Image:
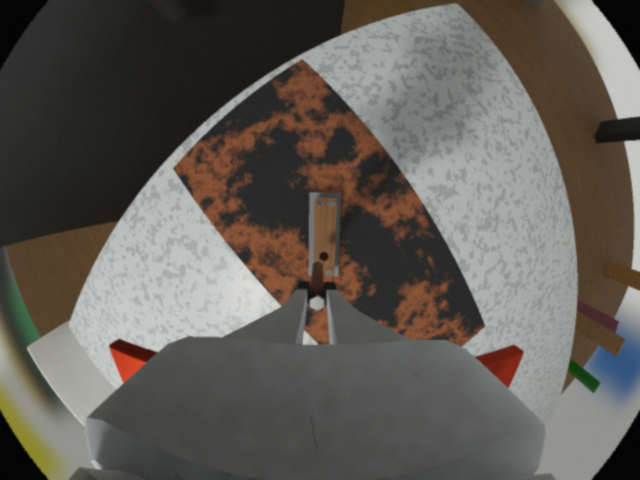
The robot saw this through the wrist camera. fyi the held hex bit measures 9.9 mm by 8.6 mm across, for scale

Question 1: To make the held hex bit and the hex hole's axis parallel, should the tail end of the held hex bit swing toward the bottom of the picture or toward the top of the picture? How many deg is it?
0 deg
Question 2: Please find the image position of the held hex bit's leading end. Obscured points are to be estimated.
(317,266)
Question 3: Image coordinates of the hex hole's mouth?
(324,256)
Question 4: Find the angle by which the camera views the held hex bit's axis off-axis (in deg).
17 deg
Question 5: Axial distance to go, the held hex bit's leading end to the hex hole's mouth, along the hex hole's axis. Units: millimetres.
Can't tell exactly from nearly end-on: probably 17 to 40 mm. A look from the side would help.
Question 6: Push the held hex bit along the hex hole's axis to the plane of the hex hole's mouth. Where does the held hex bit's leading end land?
(317,256)
